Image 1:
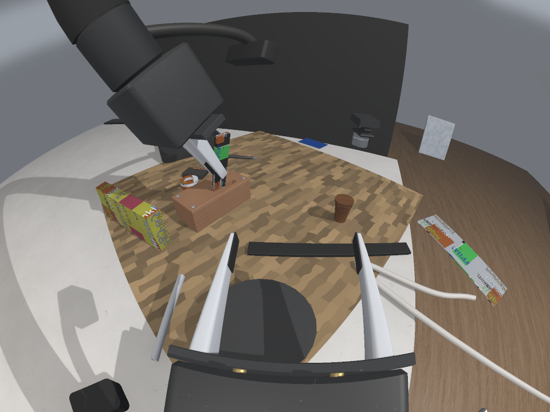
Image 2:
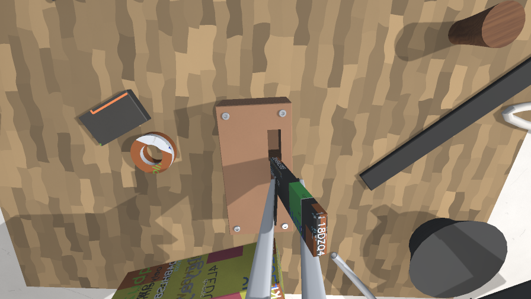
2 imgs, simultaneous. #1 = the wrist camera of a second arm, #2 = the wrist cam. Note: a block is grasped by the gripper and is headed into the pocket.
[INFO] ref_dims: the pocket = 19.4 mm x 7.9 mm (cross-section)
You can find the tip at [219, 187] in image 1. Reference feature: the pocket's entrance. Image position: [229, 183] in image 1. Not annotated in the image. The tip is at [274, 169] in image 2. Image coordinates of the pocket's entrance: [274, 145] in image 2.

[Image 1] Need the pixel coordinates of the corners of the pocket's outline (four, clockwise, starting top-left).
[221, 185], [232, 179], [237, 181], [225, 187]

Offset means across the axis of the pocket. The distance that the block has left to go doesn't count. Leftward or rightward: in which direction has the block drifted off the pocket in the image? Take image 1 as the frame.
Leftward

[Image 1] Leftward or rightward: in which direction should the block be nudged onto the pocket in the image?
Rightward

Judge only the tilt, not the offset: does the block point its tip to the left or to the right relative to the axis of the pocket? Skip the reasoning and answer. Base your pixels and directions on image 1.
left

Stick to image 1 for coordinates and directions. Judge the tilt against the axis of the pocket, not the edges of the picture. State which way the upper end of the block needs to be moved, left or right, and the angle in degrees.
Left, 9 degrees

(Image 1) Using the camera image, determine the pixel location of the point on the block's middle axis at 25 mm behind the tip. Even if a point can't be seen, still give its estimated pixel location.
[220, 169]

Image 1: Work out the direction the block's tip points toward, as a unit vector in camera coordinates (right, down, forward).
[-0.19, 0.75, 0.64]

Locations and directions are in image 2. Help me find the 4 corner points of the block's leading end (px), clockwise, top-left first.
[270, 158], [276, 157], [277, 180], [272, 181]

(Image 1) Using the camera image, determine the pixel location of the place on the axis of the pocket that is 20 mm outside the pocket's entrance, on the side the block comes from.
[227, 168]

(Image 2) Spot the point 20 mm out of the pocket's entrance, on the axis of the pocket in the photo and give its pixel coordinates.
[277, 157]

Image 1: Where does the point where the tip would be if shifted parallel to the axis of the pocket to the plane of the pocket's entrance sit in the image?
[219, 188]

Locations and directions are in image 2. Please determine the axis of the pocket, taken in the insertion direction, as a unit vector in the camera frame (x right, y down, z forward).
[-0.03, -0.33, 0.94]

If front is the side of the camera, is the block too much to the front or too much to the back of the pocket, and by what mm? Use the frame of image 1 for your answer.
Too much to the front, 9 mm.

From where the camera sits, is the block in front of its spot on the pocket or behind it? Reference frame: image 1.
in front

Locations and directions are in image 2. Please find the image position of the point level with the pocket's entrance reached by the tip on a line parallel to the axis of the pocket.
[274, 168]

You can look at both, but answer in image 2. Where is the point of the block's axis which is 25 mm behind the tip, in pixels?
[285, 186]

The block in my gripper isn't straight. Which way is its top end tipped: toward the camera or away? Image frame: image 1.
Toward the camera.

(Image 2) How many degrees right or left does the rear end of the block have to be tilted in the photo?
11° left.
